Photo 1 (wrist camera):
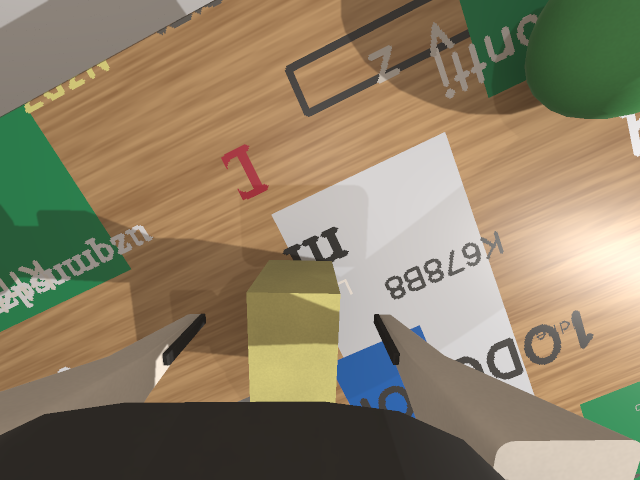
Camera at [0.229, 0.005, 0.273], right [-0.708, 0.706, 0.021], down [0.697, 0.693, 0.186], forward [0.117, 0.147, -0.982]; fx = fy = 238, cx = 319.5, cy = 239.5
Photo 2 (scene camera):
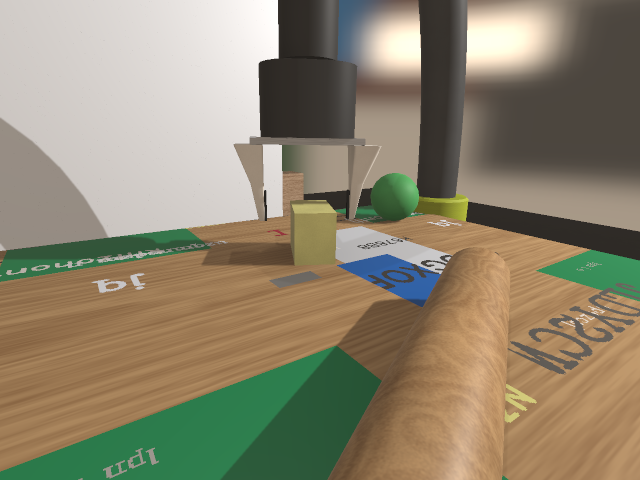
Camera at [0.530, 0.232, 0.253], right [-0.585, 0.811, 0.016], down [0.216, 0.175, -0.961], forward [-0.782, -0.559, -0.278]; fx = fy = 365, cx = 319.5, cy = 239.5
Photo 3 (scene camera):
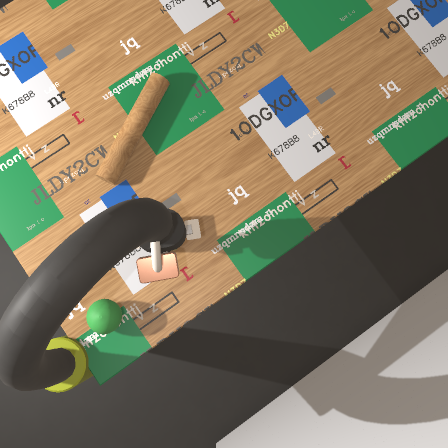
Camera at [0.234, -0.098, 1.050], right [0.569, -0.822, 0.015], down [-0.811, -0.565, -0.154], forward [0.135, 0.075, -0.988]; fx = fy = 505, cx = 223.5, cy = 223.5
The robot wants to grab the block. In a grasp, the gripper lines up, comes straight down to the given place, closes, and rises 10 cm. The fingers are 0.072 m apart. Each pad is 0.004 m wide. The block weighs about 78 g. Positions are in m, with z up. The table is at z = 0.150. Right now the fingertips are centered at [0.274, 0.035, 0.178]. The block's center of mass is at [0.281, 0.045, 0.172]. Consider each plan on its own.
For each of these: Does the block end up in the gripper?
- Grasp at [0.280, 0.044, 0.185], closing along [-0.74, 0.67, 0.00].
Yes.
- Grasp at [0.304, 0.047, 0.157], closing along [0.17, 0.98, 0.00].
No.
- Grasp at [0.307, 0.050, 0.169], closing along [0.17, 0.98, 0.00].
No.
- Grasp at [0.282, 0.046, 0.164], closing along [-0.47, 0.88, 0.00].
Yes.
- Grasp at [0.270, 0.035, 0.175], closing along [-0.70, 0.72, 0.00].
Yes.
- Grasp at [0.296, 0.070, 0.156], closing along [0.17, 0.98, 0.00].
No.
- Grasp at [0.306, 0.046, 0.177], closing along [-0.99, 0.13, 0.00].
No.
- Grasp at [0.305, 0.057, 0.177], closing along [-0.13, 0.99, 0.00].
No.
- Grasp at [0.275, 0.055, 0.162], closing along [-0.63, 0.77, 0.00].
Yes.
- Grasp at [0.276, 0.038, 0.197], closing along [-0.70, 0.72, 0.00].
No.
